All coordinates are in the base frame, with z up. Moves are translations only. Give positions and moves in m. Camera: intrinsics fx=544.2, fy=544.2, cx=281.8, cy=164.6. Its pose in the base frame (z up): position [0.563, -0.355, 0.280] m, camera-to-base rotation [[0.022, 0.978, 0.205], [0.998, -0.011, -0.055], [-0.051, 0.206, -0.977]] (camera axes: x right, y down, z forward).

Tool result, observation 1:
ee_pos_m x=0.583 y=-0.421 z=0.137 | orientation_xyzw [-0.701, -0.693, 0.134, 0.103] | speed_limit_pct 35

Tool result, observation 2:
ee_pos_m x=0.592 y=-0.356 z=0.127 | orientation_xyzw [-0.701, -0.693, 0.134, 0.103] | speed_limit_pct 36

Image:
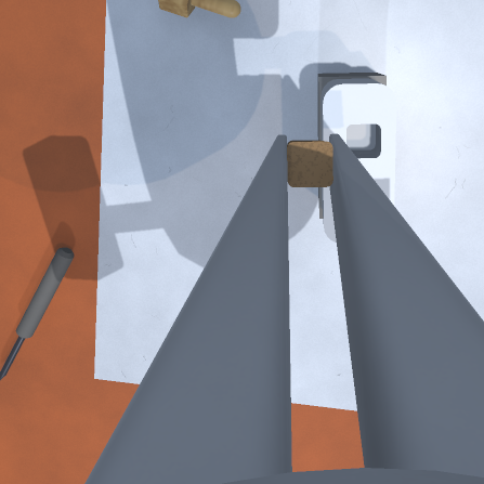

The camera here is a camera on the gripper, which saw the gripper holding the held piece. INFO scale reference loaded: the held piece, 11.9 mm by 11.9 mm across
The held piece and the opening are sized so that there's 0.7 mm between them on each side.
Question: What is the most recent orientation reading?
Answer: [-0.701, -0.693, 0.134, 0.103]
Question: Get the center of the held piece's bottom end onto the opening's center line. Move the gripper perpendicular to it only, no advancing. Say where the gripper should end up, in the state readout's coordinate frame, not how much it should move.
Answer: x=0.592 y=-0.334 z=0.127
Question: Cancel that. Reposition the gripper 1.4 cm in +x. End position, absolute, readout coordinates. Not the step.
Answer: x=0.606 y=-0.356 z=0.127
